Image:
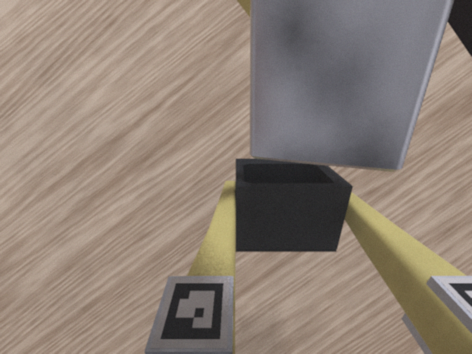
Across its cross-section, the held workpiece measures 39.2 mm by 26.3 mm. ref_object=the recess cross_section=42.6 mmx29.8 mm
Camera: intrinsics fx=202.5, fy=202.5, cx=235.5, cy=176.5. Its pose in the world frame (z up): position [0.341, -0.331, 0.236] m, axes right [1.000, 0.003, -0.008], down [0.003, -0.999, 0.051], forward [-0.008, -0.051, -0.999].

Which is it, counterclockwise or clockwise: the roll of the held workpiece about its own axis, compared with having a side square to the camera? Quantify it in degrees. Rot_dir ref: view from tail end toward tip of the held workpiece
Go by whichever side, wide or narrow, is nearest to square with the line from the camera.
0°

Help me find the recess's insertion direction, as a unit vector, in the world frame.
[0.00, -0.94, -0.34]

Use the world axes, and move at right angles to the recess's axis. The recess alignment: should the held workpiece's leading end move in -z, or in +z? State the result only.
-z

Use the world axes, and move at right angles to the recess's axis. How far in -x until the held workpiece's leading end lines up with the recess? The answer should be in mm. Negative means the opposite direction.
1.5

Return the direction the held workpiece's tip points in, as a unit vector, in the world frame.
[0.02, -0.94, -0.33]

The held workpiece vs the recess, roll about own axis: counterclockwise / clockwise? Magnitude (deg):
22° clockwise

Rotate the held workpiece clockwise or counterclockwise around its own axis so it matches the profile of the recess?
Counterclockwise

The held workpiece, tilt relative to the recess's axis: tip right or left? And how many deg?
1° right

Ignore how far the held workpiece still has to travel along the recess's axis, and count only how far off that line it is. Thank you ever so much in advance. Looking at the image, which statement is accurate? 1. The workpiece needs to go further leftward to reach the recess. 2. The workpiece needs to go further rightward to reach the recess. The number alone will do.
1

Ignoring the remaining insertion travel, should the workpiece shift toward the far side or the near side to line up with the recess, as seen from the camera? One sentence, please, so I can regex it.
It should shift toward the far side.

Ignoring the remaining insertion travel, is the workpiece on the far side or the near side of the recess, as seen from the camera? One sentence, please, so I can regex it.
It is on the near side.

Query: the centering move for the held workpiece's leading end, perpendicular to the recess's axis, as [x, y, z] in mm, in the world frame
[-1.5, 12.0, -32.7]

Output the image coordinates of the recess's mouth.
(284, 169)

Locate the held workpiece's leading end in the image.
(317, 153)

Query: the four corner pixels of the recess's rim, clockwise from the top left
(242, 160), (315, 160), (339, 181), (244, 181)

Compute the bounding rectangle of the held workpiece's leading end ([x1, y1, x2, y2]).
[250, 141, 398, 172]

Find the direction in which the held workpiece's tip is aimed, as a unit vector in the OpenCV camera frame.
[0.02, 0.93, 0.38]

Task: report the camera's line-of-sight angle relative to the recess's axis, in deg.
70

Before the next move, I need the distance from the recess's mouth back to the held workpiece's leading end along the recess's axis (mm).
19.2

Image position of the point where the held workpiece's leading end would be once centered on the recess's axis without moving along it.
(288, 132)

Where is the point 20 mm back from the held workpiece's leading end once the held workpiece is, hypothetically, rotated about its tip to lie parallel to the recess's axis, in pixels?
(328, 85)

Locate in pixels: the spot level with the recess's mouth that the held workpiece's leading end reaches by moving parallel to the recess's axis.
(309, 204)
